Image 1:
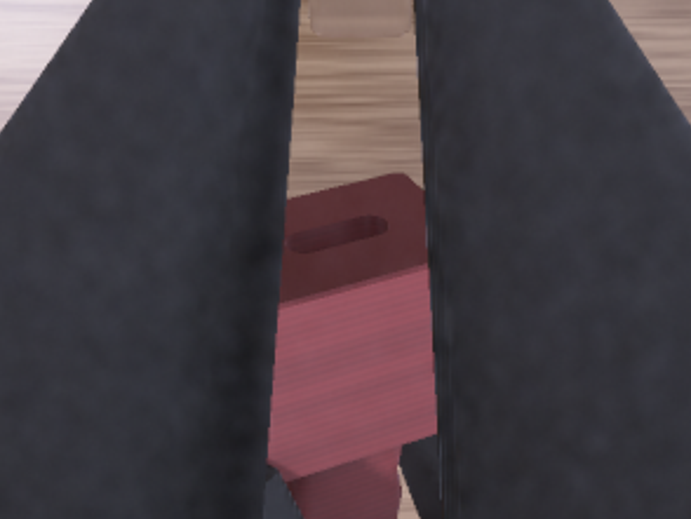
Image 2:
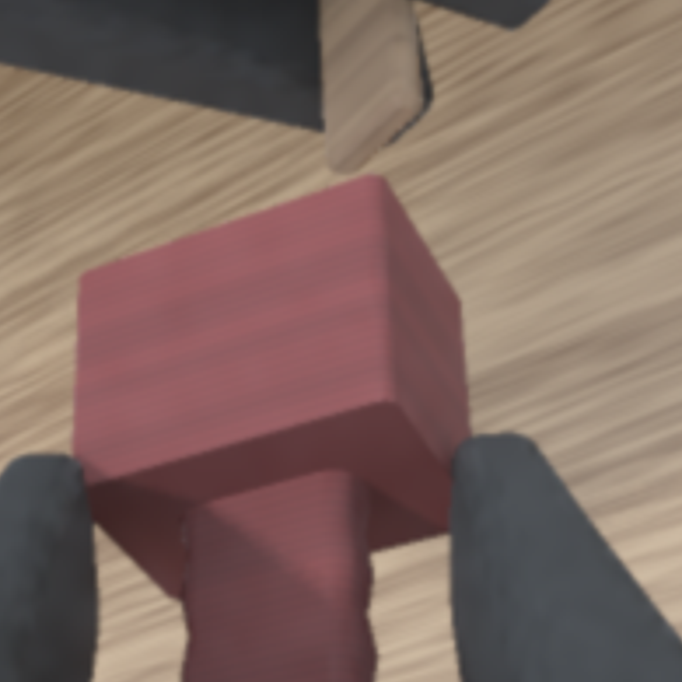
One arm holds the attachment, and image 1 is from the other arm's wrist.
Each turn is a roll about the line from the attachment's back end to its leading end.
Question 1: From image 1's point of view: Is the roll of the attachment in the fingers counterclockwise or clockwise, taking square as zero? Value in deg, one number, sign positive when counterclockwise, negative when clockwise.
-23

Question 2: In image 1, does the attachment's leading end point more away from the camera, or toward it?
Toward

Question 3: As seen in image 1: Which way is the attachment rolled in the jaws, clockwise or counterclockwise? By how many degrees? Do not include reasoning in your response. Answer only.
Clockwise, 23°
